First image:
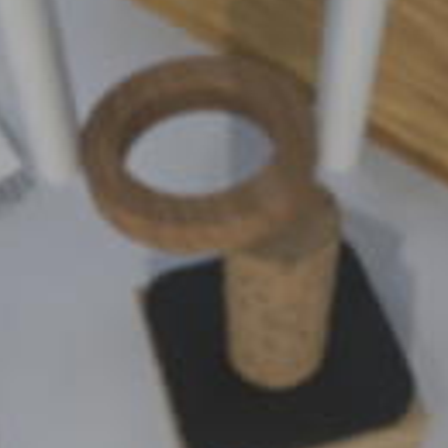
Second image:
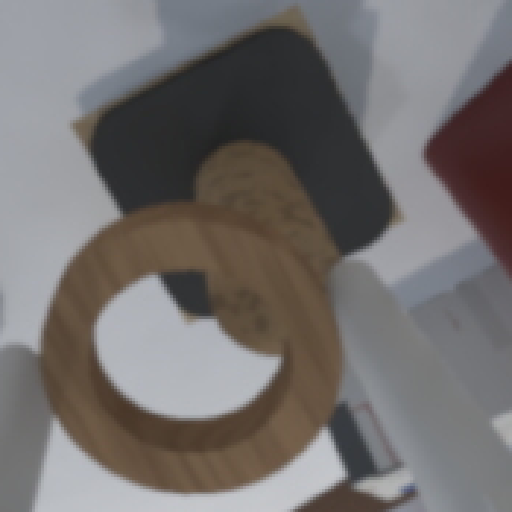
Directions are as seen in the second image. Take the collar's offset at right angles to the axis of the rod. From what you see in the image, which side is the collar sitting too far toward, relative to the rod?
The left

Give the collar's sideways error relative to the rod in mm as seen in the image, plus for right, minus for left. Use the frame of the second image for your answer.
-14.8 mm
